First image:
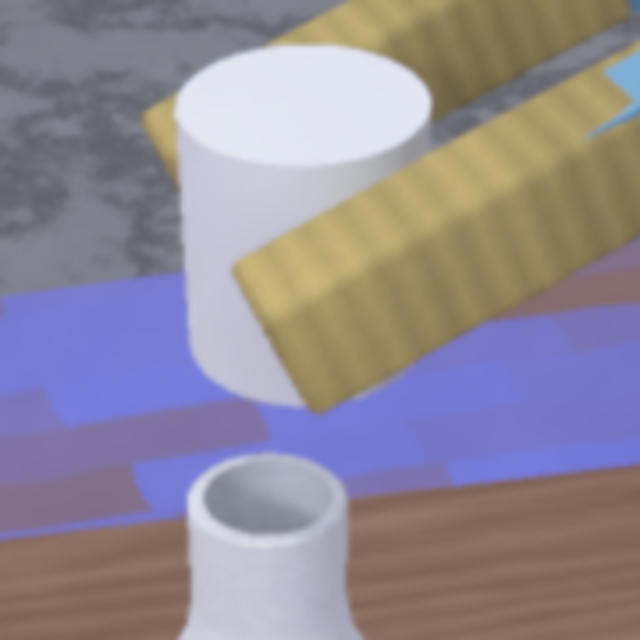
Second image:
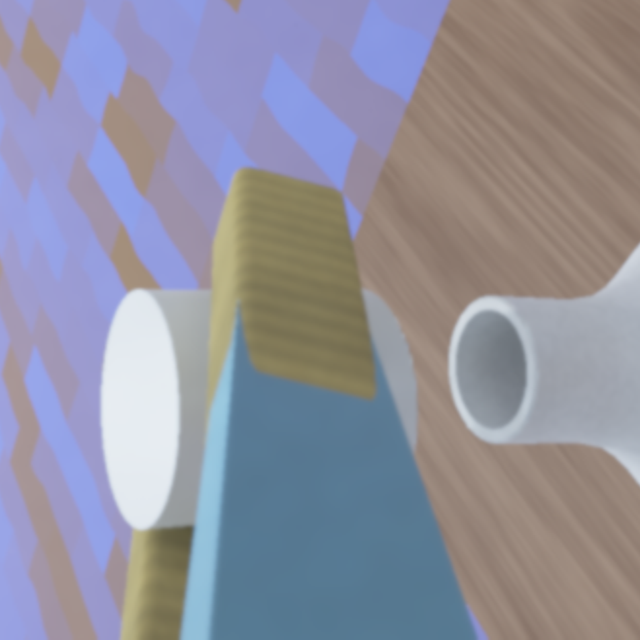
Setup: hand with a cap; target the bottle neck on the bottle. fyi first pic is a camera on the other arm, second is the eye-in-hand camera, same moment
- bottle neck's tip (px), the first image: (267, 496)
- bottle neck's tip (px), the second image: (489, 368)
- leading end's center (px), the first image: (307, 338)
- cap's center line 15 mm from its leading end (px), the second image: (185, 404)
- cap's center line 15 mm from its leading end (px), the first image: (303, 152)
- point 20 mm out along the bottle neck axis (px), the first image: (264, 257)
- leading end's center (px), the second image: (365, 397)
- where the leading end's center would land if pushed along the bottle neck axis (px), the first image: (306, 497)

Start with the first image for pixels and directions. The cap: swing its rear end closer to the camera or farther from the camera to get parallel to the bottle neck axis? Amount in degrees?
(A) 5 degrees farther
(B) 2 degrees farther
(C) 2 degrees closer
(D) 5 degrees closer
A

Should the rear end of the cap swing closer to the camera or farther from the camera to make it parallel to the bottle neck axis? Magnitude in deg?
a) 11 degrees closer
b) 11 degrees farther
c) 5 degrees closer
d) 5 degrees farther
d
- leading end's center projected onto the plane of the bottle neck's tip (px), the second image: (504, 397)
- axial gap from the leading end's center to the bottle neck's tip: 13.6 mm
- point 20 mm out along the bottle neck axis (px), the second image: (283, 364)

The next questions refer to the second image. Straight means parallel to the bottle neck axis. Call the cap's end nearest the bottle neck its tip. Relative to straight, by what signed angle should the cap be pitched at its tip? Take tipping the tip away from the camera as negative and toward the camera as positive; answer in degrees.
-5°

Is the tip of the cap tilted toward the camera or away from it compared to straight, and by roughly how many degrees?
Toward the camera, 5°
